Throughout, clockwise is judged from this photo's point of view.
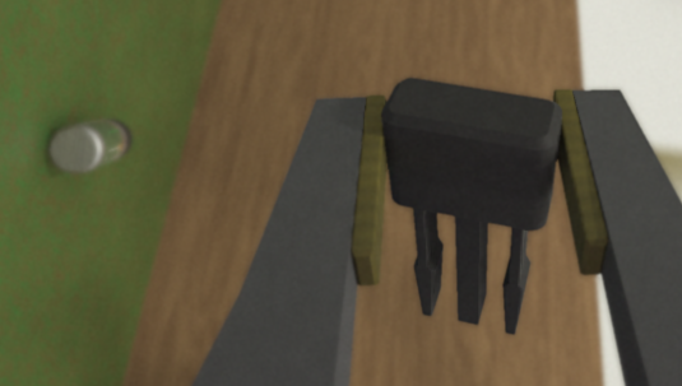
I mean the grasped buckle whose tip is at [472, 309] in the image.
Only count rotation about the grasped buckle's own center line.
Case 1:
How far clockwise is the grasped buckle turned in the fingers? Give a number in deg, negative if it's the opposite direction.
17
